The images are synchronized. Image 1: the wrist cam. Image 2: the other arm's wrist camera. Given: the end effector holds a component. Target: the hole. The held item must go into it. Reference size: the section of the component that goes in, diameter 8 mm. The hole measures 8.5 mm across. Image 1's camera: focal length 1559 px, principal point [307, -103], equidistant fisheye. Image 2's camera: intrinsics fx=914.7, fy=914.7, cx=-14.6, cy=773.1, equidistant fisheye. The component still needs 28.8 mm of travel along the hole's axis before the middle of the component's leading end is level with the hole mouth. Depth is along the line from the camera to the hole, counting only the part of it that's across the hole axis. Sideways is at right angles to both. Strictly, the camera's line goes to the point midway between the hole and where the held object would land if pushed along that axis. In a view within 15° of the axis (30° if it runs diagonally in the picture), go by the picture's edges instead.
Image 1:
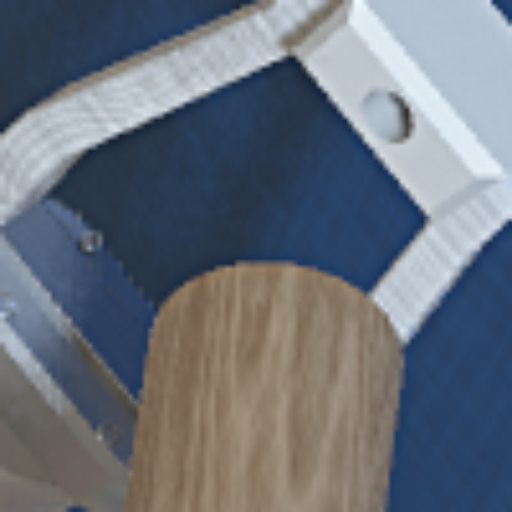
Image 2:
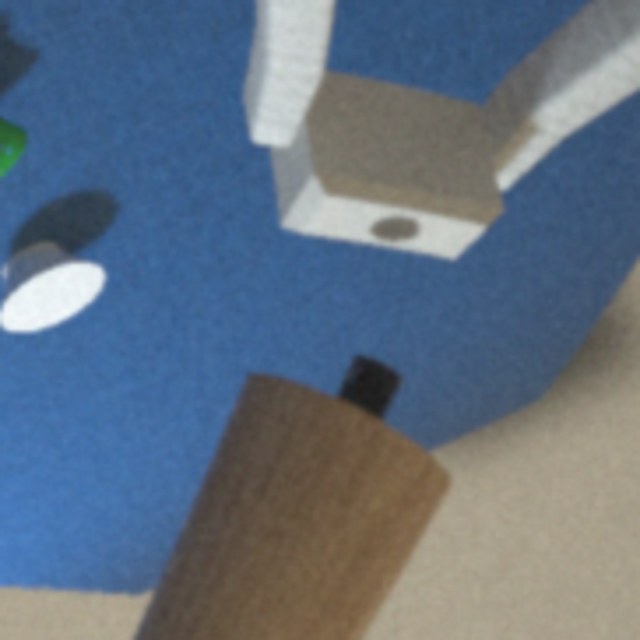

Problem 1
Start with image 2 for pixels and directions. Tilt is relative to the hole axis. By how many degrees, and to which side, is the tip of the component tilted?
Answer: 30° to the right
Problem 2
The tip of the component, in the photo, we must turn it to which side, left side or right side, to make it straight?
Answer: left
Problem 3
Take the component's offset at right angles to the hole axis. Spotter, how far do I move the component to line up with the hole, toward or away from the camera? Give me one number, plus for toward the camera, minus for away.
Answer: -12 mm
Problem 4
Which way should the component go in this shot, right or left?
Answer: It should go right.
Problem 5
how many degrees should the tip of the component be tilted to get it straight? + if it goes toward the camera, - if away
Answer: -4°
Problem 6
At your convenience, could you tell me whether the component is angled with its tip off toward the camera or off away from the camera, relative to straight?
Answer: Toward
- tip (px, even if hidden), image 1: [283, 302]
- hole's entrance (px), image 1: [387, 116]
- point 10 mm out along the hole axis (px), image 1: [348, 149]
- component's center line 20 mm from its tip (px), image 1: [268, 414]
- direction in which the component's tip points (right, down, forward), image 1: [0.08, -0.47, 0.88]
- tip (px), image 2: [379, 367]
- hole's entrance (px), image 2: [395, 229]
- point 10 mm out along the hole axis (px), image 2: [404, 283]
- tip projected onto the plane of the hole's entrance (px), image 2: [355, 193]
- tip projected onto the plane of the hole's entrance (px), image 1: [399, 196]
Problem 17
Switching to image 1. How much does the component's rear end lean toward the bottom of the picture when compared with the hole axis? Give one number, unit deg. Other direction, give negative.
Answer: 25
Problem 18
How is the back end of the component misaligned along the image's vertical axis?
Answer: Tilted down
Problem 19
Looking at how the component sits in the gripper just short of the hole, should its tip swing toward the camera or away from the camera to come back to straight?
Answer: Its tip should swing 16° toward the camera.
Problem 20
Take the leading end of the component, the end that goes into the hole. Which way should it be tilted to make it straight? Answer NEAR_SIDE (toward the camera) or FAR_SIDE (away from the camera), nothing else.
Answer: NEAR_SIDE
